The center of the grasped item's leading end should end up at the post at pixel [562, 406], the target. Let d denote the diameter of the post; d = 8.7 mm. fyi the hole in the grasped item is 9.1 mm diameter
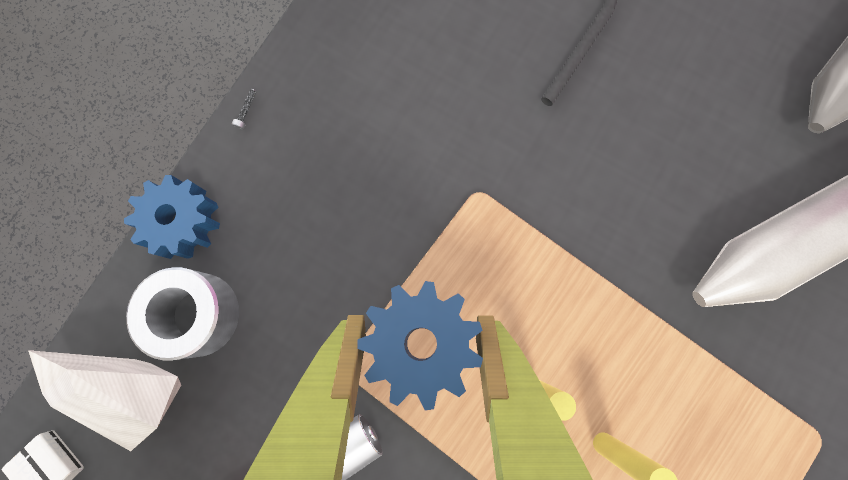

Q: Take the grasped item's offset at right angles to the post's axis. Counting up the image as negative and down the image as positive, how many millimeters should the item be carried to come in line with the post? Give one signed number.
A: +19.6 mm

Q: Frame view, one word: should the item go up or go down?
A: down

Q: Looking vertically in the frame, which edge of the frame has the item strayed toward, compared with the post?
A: The top edge

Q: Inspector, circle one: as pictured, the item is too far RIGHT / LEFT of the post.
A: Left

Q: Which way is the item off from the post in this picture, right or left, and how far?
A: Left, 43.9 mm

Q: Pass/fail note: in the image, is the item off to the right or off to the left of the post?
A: Off to the left
